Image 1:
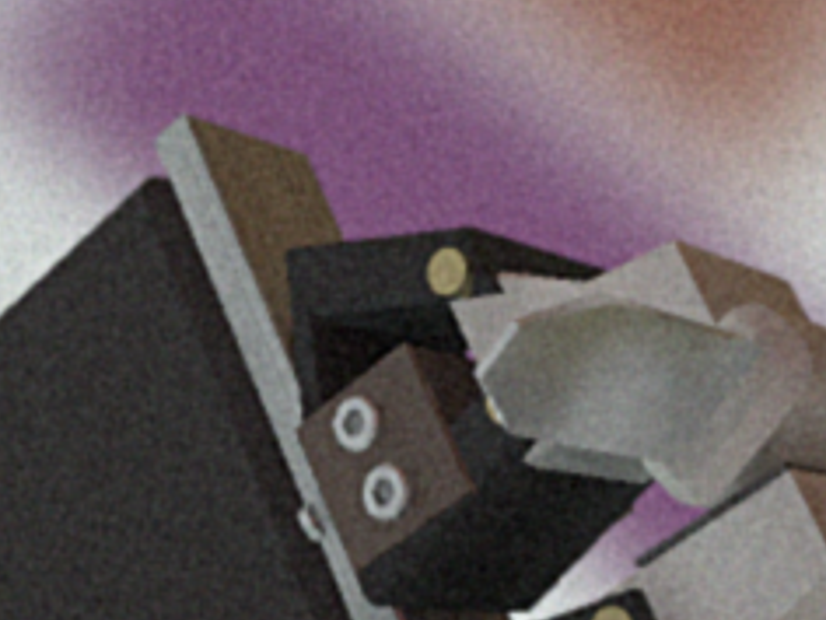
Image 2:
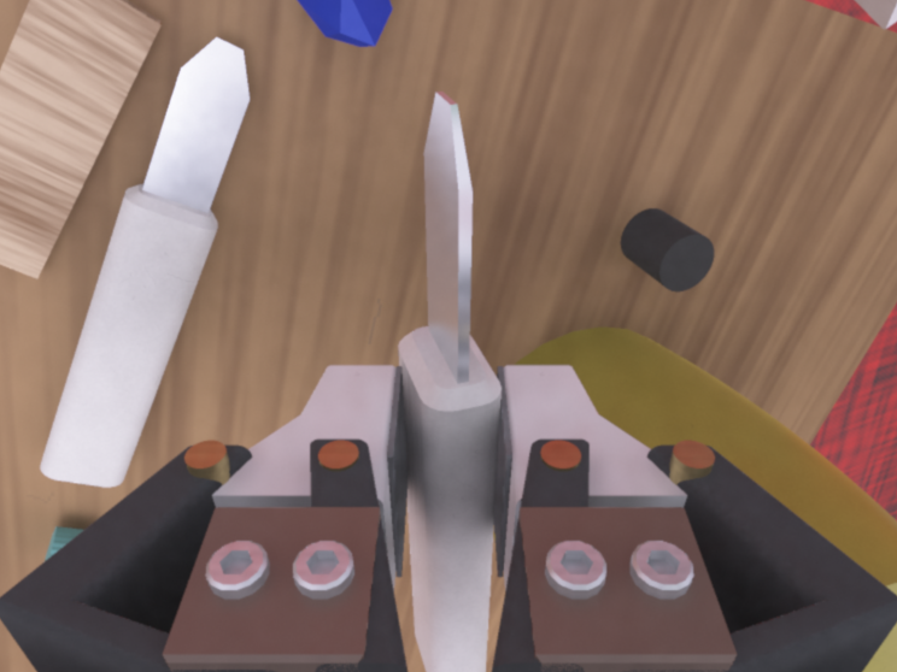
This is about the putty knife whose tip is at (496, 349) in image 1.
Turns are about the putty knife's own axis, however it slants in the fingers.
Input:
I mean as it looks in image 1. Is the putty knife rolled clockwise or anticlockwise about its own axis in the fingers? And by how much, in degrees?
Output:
Anticlockwise, 18°
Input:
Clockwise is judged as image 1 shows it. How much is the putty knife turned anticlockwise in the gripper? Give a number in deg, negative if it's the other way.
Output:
18
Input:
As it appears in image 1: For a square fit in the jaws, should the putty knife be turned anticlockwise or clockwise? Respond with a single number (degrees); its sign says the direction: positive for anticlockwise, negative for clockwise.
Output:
-18
